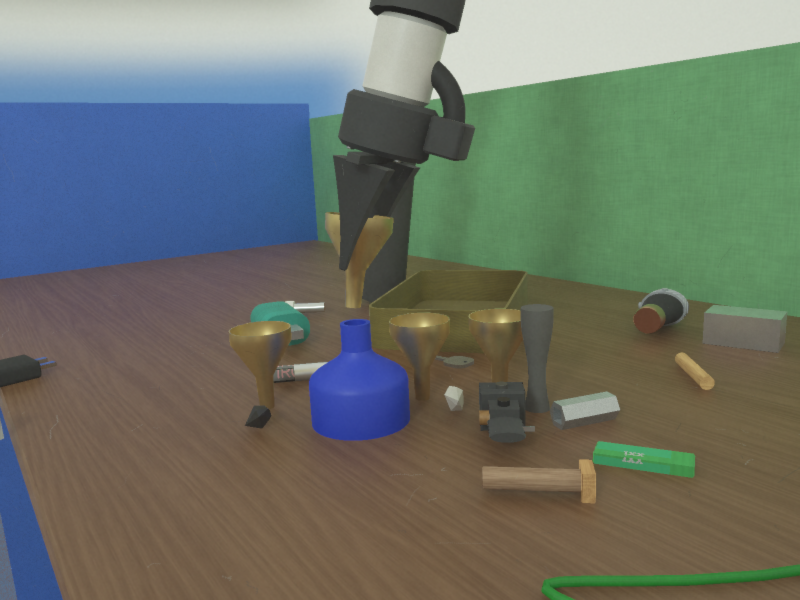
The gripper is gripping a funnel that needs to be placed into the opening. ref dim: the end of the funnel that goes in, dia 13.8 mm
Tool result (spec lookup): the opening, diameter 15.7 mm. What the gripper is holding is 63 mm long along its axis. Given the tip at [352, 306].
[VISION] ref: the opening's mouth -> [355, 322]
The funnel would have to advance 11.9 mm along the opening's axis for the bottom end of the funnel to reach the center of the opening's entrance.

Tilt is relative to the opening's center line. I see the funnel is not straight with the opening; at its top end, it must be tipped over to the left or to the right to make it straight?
It must be tipped to the left.
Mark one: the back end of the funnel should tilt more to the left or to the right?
left
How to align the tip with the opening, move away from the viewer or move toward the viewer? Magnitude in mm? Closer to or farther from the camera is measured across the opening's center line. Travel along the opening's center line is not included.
Can't tell exactly from this view: somewhere between 3.0 mm toward and 10.0 mm away. I'd look again from closer, or from another side.
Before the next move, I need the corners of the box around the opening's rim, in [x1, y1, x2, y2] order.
[343, 319, 366, 325]
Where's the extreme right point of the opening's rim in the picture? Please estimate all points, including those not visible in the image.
[366, 321]
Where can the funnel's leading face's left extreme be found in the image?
[344, 306]
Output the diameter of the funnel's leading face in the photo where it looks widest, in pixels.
16
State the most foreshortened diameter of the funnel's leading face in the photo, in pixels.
3
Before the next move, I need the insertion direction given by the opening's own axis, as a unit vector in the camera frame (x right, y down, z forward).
[0.05, 0.97, 0.22]
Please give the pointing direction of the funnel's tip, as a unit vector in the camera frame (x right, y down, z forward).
[-0.09, 0.98, 0.18]
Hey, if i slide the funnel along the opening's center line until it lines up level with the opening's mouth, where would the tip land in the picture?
[353, 323]
